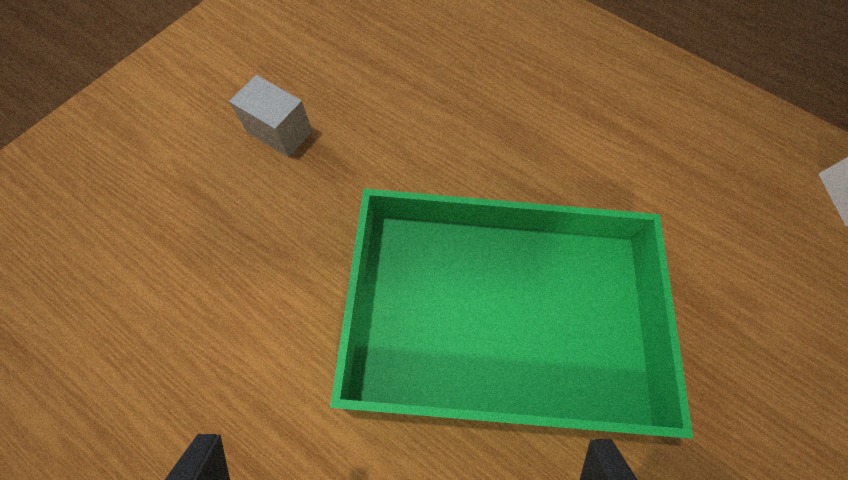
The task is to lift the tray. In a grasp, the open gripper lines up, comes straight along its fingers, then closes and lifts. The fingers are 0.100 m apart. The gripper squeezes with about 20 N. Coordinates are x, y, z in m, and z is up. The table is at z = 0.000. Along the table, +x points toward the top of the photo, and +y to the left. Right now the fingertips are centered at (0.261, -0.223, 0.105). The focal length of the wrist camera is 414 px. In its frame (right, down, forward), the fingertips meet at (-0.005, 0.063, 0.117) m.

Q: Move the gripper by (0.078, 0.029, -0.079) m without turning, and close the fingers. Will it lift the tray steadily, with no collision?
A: Yes.
